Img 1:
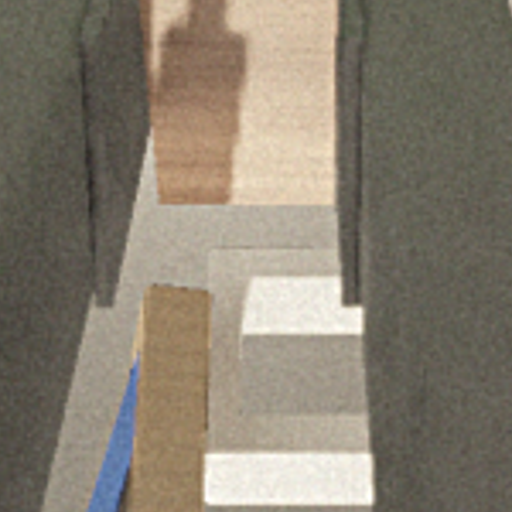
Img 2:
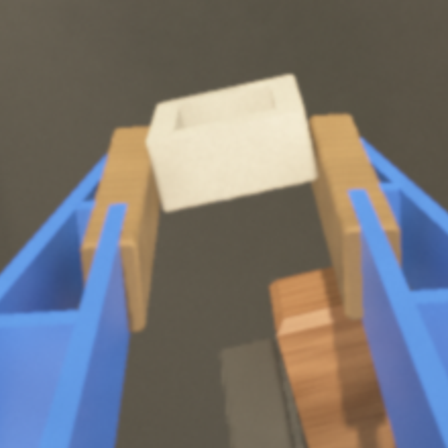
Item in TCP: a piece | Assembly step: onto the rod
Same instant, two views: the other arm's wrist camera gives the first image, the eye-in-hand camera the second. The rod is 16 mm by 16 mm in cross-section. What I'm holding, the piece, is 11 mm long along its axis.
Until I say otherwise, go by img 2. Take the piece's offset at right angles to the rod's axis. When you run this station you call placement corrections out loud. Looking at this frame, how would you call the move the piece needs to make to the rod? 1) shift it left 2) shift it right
2
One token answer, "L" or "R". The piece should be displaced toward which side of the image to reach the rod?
R
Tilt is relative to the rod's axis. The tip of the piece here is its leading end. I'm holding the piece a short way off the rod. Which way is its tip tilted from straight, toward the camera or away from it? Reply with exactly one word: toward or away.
toward
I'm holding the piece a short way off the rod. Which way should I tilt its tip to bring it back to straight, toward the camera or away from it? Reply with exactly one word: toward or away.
away
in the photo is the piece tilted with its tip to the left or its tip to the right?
left
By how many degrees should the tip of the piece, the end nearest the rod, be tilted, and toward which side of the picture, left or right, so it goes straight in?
2° to the right
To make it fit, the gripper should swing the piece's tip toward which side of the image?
Right
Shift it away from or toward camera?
Away
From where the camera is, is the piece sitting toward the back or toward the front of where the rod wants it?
front
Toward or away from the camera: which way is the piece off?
Toward the camera
